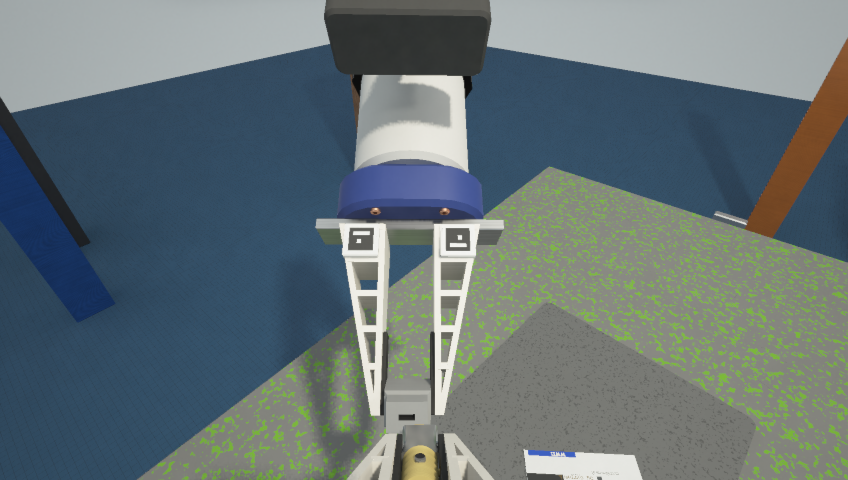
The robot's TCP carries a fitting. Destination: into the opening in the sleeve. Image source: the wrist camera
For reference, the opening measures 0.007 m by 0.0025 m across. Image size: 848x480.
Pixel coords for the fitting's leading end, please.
(420, 425)
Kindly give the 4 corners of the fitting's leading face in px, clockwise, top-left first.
(414, 424), (425, 424), (425, 427), (414, 427)
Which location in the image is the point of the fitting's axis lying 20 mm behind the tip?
(420, 454)
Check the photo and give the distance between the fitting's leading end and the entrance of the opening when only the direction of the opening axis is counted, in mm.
14.9
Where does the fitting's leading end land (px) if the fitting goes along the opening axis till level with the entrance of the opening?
(420, 409)
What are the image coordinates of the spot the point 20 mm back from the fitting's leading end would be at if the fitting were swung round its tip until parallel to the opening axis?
(420, 454)
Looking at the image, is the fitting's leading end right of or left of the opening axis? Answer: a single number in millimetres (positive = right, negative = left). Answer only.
5.5
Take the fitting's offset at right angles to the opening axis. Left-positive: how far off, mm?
-5.5 mm
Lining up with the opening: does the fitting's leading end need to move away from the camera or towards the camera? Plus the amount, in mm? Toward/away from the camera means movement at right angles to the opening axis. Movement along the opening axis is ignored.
3.6 mm away
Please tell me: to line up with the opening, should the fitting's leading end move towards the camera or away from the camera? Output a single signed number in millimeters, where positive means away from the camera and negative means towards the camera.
3.6
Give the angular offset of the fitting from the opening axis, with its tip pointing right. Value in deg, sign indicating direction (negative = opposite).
0
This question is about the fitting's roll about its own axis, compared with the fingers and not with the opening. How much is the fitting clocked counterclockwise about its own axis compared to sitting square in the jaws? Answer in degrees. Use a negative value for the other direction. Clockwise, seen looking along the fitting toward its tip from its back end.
0
